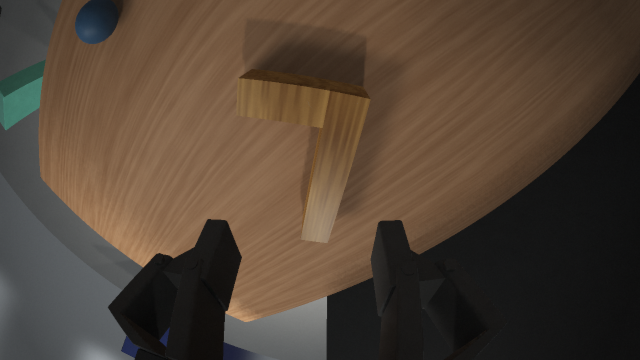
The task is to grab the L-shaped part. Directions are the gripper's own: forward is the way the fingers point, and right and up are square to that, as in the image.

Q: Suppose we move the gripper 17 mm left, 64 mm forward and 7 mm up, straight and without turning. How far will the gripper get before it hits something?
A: All the way

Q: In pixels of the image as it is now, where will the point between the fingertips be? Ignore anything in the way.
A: (281, 150)

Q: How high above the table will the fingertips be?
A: 60 mm

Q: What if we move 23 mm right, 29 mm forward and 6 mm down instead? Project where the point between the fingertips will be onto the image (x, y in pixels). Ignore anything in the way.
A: (352, 205)

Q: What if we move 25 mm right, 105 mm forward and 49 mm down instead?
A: (344, 183)

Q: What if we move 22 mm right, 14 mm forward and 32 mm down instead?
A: (350, 259)

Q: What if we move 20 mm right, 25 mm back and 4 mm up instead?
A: (357, 292)

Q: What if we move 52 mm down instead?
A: (309, 299)

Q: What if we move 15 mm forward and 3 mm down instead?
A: (305, 222)

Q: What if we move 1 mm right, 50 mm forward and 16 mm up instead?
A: (309, 148)

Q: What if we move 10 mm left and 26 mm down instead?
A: (286, 275)
